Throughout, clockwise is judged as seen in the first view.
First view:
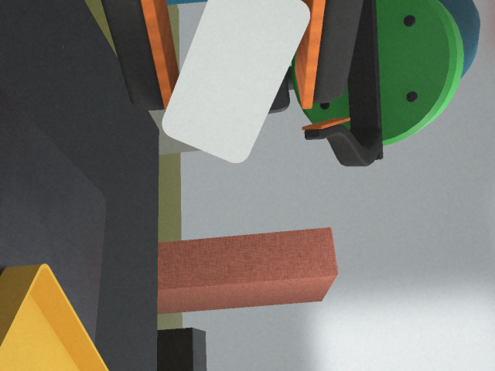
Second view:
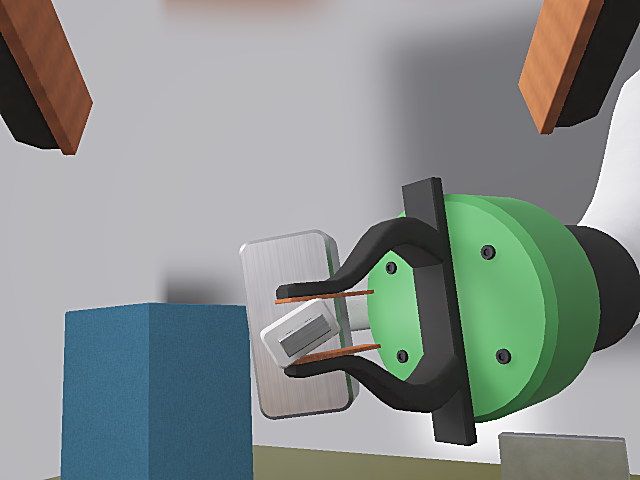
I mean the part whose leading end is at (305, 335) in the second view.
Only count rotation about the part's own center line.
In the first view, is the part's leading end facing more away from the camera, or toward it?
away
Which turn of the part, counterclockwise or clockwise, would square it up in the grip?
counterclockwise
